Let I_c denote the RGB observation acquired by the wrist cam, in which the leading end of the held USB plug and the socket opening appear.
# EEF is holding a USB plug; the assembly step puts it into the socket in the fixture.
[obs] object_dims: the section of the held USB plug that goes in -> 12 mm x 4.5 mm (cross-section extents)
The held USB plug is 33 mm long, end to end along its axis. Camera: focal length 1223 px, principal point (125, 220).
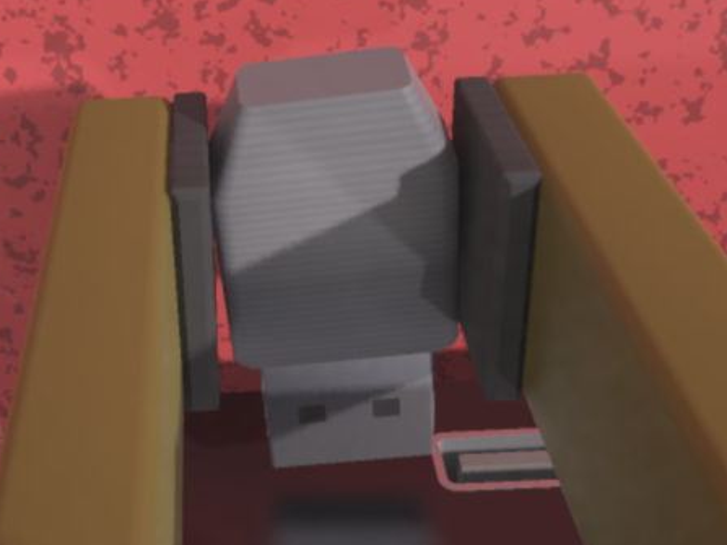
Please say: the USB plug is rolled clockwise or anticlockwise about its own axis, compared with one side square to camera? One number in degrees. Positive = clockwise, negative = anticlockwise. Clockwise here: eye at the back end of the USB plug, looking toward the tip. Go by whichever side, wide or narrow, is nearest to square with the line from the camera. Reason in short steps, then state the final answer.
Across its tip, its midline runs from (270, 447) to (429, 433)
Square to the camera, that would run from (270, 443) to (430, 436)
So it's rolled about 3° anticlockwise
Answer: -3

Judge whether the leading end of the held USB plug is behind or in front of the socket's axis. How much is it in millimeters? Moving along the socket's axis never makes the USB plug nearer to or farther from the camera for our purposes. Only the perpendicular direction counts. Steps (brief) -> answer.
Tip at (349, 440), socket at (526, 457)
Gap along the axis ≈ 3.6 mm
Pushed straight in, it lands at (349, 475)
Its miss has a component of 32.7 px toward the viewer
Scale that way ≈ 8.85 px/mm
Offset = 32.7 / 8.85 = 3.7 mm
Answer: in front, 3.7 mm

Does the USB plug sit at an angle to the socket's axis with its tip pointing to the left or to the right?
right

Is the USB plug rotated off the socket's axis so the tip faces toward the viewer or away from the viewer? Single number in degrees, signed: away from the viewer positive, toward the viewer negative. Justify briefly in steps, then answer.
If it were straight, the USB plug would be seen about 49° from end-on
It's seen about 41° from end-on
Its back end leans 49 - 41 = 8° toward the viewer, so its tip points away from the viewer
Answer: 8

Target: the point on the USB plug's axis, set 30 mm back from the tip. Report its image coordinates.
(324, 112)

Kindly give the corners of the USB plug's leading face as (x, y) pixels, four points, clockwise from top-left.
(268, 425), (424, 411), (434, 456), (272, 469)

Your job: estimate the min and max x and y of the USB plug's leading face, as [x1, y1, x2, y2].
[268, 411, 434, 469]

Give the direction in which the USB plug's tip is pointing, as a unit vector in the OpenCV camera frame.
[0.16, 0.78, 0.61]

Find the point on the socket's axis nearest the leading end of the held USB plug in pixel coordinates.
(529, 422)

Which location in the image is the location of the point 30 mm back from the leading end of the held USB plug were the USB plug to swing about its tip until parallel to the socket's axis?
(345, 81)
